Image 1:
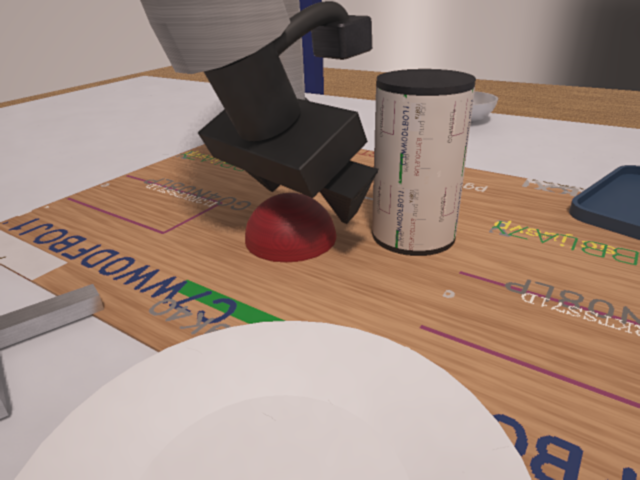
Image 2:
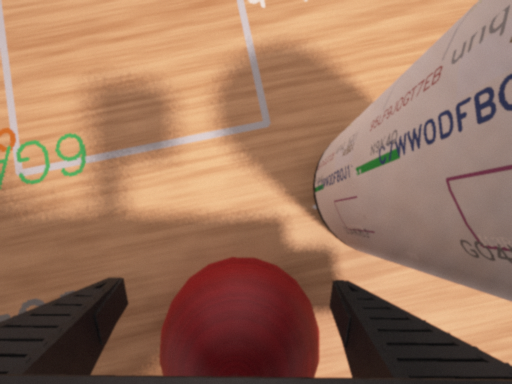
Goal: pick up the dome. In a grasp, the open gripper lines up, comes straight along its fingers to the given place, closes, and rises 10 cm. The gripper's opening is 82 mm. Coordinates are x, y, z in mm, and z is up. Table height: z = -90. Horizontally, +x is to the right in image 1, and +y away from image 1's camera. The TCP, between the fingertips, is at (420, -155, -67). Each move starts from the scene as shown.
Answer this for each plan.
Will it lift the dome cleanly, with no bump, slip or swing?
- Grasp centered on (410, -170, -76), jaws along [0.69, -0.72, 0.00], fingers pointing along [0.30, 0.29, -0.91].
Yes
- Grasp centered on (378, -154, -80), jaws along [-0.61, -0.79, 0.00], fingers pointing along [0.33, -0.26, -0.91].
No
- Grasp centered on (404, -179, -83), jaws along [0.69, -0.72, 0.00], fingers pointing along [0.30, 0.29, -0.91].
Yes
